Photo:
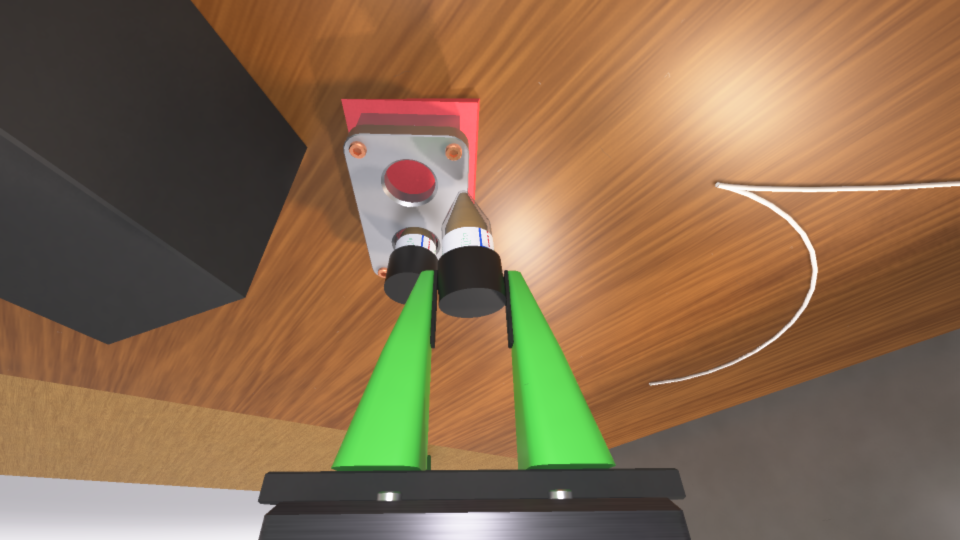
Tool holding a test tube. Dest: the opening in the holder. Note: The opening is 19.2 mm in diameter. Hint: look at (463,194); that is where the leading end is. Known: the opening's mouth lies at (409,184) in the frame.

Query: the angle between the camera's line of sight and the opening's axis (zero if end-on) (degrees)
36°
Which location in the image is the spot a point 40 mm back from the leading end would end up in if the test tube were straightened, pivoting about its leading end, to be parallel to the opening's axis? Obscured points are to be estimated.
(462,275)
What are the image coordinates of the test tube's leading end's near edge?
(463,190)
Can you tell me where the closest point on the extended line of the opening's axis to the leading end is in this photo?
(408,191)
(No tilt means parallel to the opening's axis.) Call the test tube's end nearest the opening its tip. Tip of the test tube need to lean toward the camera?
No
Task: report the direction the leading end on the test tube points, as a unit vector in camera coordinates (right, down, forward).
[-0.08, -0.85, 0.53]
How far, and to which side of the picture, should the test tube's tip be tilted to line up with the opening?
5° to the right
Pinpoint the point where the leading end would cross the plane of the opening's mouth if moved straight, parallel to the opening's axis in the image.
(463,186)
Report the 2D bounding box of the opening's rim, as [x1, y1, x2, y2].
[383, 161, 435, 204]
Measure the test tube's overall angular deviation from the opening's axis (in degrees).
11°
